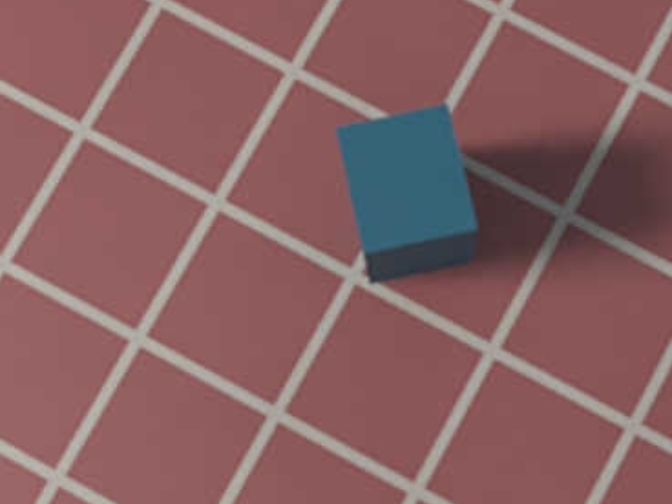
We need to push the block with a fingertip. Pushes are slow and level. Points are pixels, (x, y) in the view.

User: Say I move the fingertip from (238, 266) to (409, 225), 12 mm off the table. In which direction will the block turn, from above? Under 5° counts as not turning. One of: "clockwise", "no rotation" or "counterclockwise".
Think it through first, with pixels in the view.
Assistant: In the view, it goes mostly right.
The center of mass is at (406, 198).
The push's line passes below the center of mass.
Pushing right, below the center of mass, turns it counterclockwise.
Answer: counterclockwise
